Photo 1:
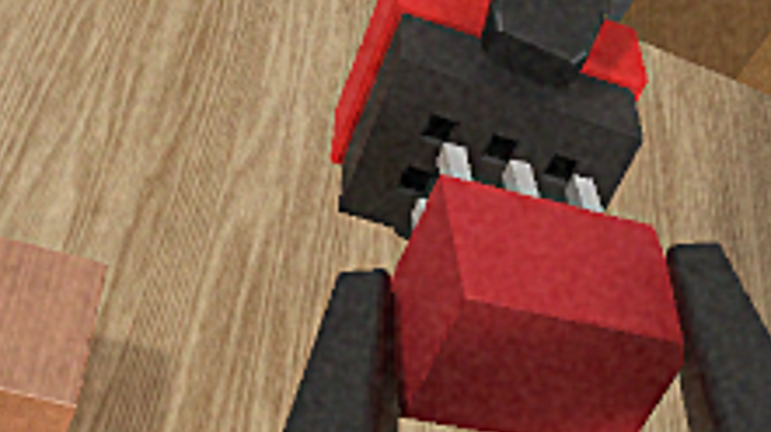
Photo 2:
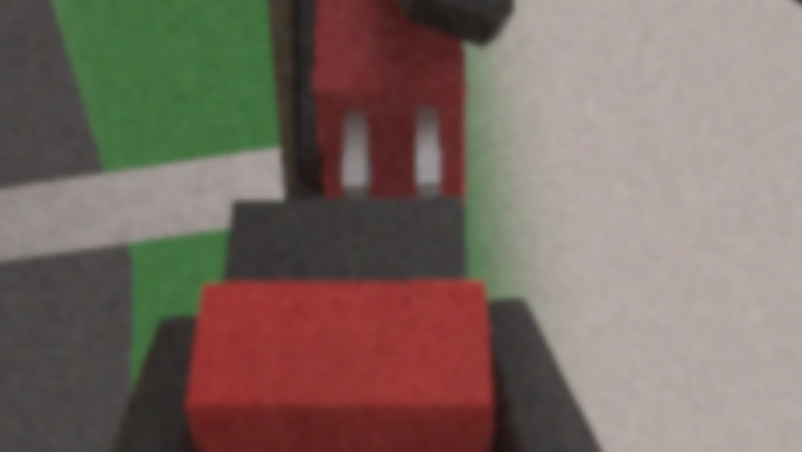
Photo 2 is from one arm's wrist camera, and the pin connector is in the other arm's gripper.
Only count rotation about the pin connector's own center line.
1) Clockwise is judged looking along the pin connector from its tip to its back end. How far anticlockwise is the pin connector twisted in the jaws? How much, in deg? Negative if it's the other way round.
27.4

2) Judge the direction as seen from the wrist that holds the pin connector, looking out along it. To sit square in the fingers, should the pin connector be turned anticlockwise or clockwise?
Anticlockwise

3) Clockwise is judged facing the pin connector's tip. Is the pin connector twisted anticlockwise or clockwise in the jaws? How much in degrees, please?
Anticlockwise, 27.4°

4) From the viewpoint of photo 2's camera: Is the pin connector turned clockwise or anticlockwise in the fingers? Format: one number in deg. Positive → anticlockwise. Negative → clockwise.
27.4
